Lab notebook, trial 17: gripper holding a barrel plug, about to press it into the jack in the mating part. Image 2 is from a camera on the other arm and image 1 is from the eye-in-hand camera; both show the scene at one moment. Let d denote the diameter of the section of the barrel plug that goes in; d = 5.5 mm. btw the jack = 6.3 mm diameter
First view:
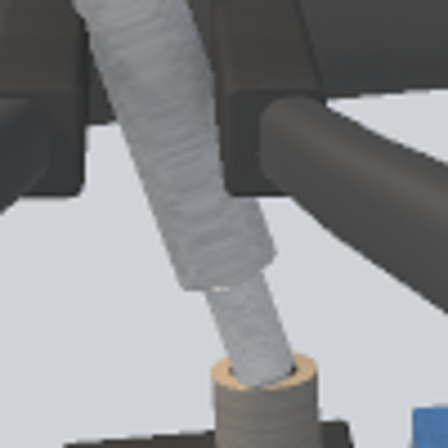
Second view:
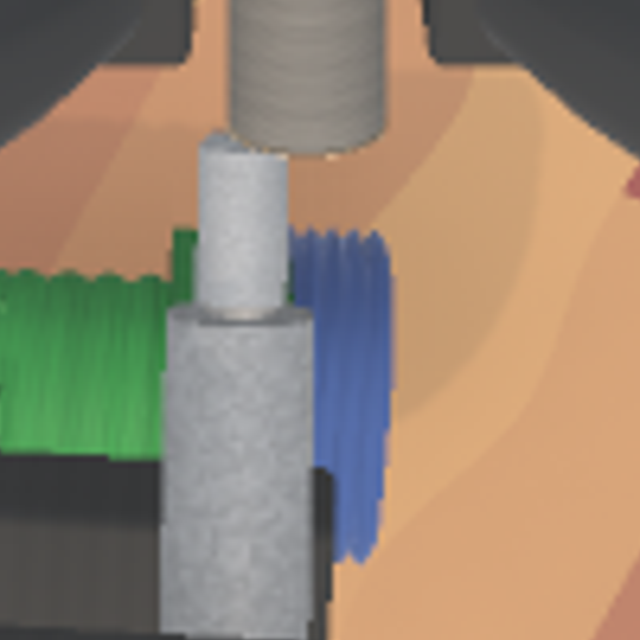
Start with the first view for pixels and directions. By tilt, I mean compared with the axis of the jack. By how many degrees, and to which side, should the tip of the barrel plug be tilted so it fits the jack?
16° to the left

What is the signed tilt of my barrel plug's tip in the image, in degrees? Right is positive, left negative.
16°

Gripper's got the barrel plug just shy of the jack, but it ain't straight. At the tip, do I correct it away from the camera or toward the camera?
Toward

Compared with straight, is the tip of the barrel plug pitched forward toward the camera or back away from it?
The tip is pitched back away from the camera.

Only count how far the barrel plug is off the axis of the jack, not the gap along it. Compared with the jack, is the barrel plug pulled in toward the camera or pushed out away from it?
Pulled in
